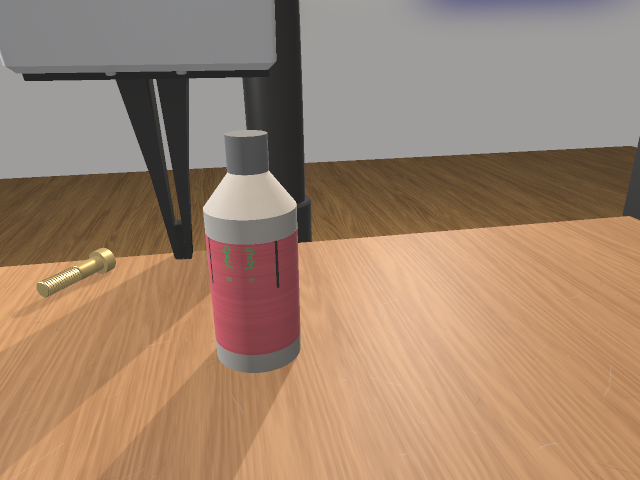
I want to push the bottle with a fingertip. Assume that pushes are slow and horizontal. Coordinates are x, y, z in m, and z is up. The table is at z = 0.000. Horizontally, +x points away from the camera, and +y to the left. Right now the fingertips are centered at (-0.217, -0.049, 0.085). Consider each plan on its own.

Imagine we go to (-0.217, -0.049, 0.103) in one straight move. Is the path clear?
Yes.

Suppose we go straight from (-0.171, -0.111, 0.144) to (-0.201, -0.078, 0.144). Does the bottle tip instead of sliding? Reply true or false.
true

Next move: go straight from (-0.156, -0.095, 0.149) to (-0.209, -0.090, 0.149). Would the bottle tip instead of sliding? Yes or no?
Yes

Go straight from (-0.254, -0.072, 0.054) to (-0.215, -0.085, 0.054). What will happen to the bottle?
It slides along, and stays upright.

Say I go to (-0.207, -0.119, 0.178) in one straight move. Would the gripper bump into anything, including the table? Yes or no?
Yes

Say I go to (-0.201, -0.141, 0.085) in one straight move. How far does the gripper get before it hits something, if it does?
About 0.012 m

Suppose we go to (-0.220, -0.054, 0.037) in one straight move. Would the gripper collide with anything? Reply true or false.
false

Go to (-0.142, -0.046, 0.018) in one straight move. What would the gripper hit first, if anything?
The bottle
